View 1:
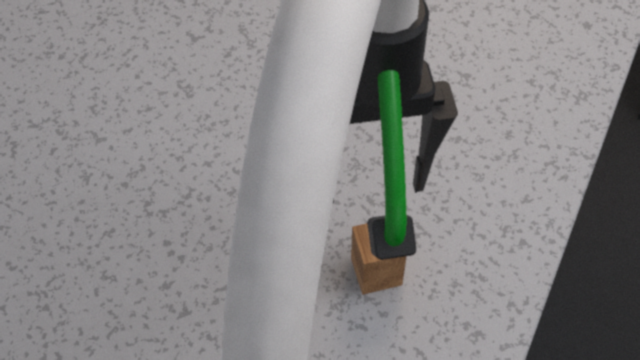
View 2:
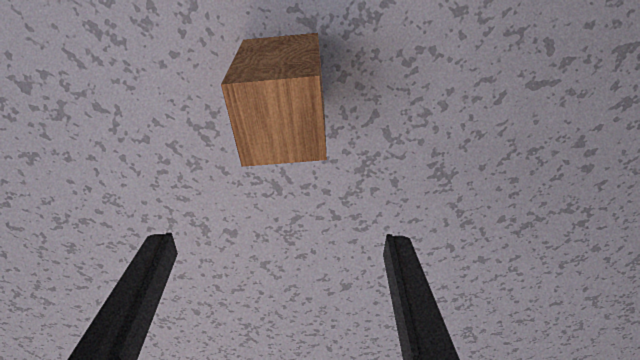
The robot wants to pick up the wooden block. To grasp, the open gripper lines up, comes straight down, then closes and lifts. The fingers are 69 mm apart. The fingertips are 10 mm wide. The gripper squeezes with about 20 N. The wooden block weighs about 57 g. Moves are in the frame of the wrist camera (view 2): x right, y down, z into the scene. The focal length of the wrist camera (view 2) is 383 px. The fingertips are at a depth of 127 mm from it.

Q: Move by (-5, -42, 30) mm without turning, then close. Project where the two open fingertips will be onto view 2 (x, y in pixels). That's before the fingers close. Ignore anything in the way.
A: (189, 126) and (359, 128)

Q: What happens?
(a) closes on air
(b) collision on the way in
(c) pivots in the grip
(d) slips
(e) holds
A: a

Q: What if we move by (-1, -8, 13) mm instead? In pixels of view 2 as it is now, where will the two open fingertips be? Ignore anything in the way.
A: (186, 214) and (376, 215)
